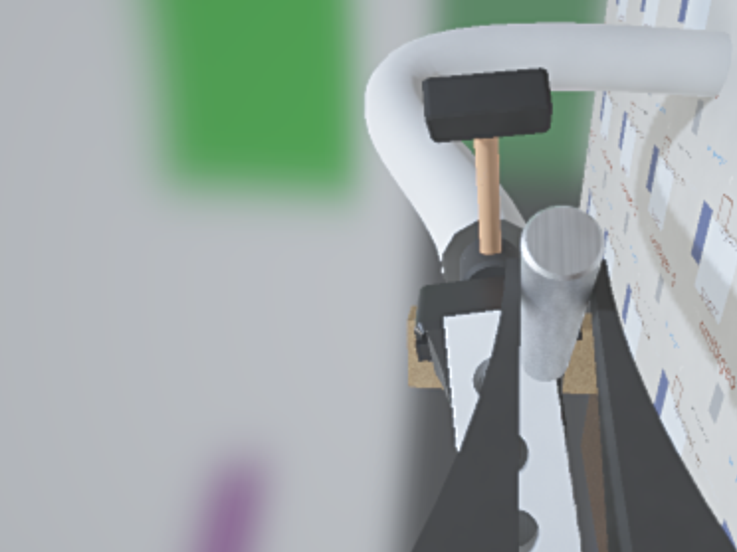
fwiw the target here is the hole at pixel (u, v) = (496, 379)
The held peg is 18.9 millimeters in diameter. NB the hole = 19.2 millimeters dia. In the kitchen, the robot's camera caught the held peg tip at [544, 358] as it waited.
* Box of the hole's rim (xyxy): [472, 356, 519, 403]
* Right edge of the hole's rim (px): [519, 379]
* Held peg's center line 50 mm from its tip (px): [551, 316]
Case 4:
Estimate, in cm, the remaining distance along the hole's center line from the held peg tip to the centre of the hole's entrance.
Hard to tell from nearly end-on: about 0.00 to 2.10 cm. A side view would help.
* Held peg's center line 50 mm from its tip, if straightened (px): [553, 336]
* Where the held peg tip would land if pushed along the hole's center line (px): [543, 363]
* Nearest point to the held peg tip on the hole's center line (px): [495, 376]
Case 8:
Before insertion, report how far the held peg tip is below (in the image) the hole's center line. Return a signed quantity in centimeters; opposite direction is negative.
-0.69
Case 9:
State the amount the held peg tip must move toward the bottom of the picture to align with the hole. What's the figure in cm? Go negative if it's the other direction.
0.69
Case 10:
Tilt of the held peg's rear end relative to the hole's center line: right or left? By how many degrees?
Left, 0.5°
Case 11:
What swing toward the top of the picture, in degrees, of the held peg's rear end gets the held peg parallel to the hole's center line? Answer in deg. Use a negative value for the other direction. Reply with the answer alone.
-7.3
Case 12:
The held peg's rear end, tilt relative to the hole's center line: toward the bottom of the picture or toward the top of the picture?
Up
